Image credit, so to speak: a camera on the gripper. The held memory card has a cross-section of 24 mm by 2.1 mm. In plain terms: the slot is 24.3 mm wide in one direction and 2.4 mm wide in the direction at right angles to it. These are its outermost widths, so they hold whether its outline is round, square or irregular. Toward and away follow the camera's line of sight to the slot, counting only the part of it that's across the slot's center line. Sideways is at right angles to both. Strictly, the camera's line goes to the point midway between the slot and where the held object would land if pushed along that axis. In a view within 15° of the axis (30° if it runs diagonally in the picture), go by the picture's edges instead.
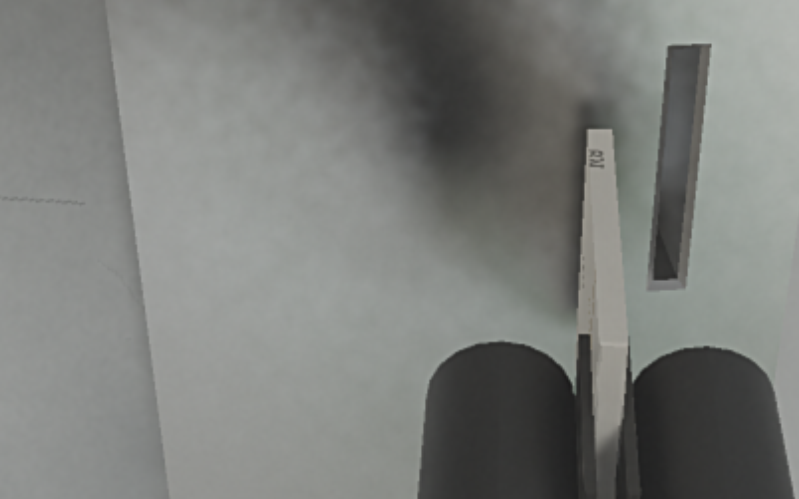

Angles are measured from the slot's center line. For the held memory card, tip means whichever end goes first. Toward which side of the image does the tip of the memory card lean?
Right
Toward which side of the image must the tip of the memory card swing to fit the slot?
Left
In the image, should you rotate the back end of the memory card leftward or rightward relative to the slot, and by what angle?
Rightward, 8°
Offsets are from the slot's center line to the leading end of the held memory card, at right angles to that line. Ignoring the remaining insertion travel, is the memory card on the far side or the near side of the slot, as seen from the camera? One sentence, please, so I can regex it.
It is on the far side.
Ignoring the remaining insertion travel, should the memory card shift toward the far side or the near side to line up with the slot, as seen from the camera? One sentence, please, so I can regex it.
It should shift toward the near side.
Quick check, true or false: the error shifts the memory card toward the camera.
False
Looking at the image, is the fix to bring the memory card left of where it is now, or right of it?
The fix is to bring it right.
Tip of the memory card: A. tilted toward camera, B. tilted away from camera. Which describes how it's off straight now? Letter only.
B
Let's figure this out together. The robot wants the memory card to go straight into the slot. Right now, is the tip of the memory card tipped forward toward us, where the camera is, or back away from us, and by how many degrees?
Back away from us, 4 degrees.
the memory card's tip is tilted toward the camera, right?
no
